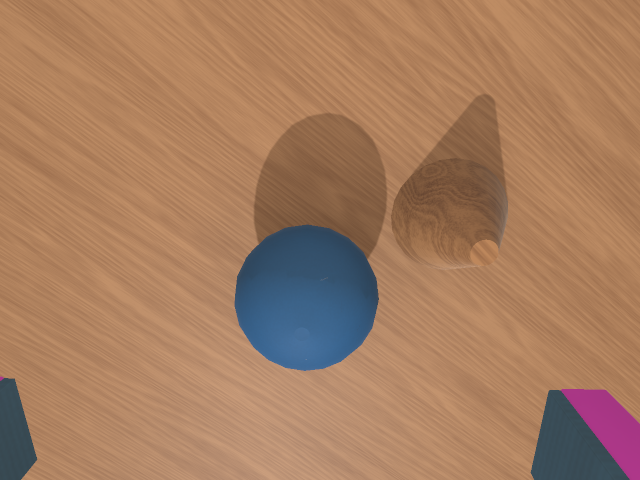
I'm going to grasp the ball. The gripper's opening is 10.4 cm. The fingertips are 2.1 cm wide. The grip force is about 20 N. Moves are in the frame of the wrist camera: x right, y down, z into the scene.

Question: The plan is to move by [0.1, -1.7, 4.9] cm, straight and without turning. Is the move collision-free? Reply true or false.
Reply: true

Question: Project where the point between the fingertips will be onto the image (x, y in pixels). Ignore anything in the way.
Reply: [298, 304]

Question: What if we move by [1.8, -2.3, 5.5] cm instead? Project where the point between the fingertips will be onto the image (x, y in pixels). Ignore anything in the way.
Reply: [347, 283]

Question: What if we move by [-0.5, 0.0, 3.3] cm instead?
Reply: [272, 373]
